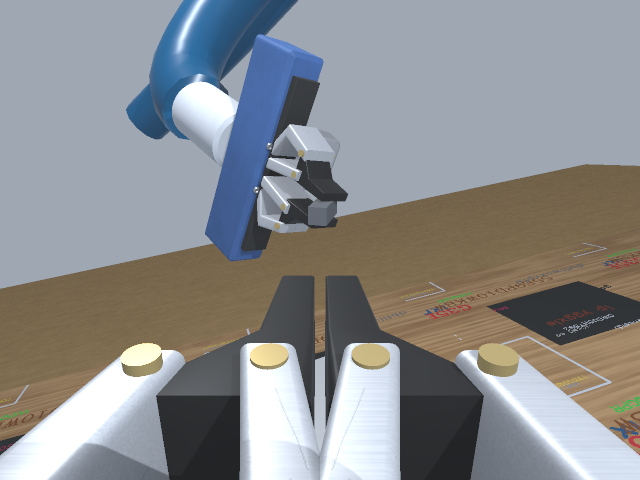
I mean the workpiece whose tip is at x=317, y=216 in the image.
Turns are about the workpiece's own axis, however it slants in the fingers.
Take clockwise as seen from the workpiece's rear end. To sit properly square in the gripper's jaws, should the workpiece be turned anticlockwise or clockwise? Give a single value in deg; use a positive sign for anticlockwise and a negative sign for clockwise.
+20
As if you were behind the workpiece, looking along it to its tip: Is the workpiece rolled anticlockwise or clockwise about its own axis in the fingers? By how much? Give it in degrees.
clockwise, 20°
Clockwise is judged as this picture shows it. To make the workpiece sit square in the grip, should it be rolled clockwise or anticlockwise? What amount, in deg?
clockwise, 20°
